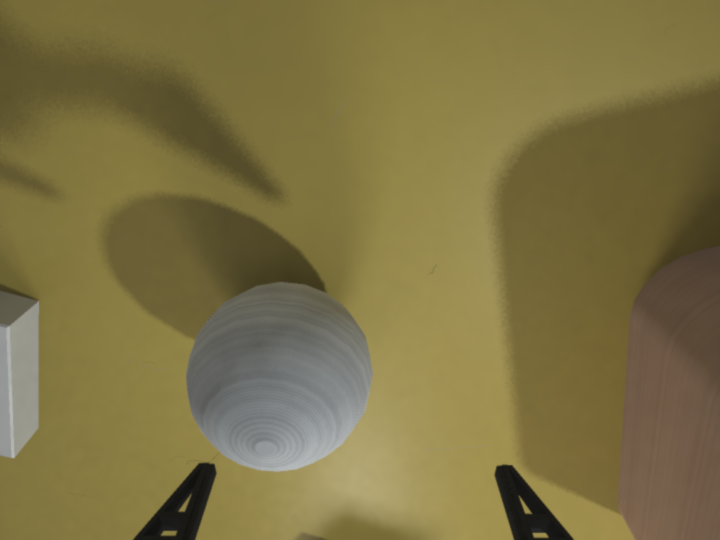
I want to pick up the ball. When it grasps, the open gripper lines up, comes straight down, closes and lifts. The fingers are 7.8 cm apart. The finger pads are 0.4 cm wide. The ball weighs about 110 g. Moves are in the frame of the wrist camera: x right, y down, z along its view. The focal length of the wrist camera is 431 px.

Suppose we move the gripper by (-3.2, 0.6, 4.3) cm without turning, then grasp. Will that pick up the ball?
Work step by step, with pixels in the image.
Open fingertips: (169, 430) and (375, 431)
Their height above the table: 5.1 cm
Way in: clear.
The fingers overlap it by 1.7 cm from their tips.
They meet a corner or a slope.
That's too steep for friction to hold.
Answer: No.
